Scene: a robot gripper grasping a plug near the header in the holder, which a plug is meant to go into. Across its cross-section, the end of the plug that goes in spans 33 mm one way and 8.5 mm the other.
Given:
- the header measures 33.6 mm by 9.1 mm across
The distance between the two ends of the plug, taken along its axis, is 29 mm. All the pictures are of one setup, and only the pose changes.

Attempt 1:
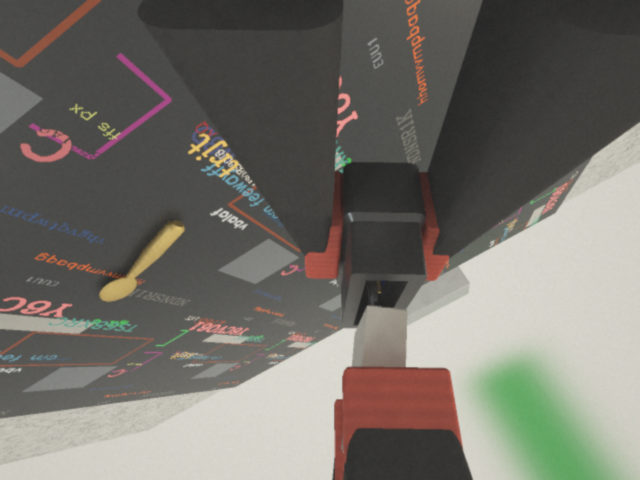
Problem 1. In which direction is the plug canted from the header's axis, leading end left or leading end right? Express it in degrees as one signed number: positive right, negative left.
+7

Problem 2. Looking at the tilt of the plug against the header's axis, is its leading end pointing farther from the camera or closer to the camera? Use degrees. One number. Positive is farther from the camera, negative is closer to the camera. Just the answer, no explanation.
-4

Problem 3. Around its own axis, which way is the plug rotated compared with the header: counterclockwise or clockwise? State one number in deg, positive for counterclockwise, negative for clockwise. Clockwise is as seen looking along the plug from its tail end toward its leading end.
0

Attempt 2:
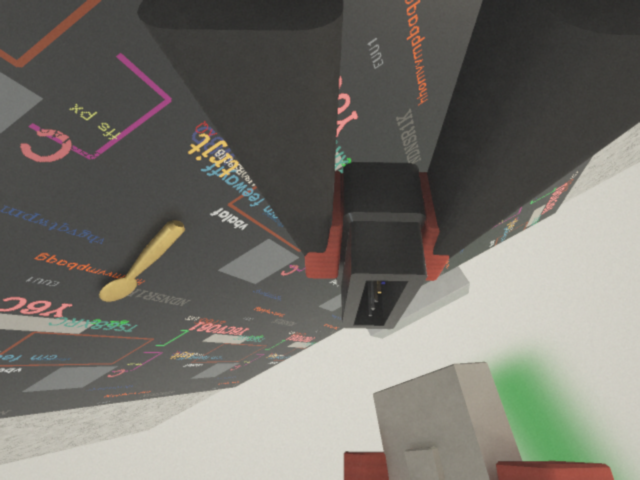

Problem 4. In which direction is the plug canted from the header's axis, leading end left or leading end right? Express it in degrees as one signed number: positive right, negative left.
-9

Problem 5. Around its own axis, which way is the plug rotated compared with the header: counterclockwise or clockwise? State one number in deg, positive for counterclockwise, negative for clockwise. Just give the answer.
-21

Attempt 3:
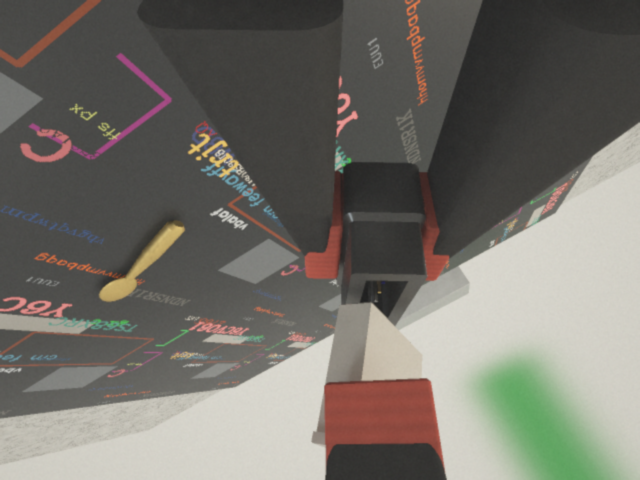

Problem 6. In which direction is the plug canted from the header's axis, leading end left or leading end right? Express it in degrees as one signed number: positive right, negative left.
+9

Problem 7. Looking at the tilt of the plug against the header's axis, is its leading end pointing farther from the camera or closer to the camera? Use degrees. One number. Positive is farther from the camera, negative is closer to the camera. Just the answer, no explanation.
+6

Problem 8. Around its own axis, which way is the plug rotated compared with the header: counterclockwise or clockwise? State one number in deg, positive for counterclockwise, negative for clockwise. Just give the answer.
+33

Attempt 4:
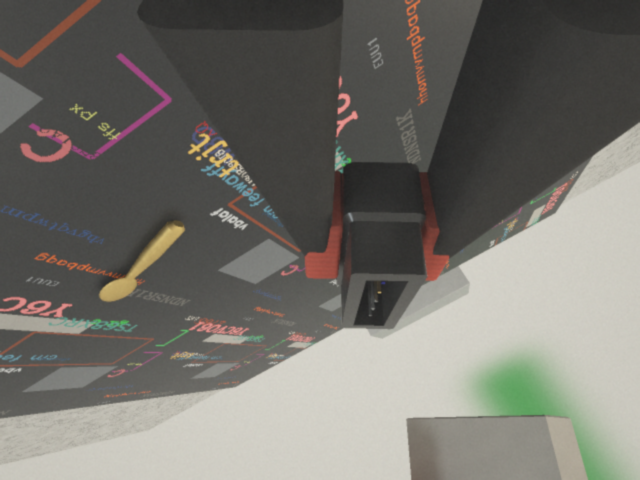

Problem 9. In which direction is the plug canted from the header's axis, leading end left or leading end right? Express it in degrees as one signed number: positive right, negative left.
0

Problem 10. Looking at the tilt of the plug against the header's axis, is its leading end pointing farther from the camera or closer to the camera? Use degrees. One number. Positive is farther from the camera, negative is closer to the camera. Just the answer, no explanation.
-1

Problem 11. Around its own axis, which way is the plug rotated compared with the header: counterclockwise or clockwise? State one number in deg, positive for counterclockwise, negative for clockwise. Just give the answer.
-33
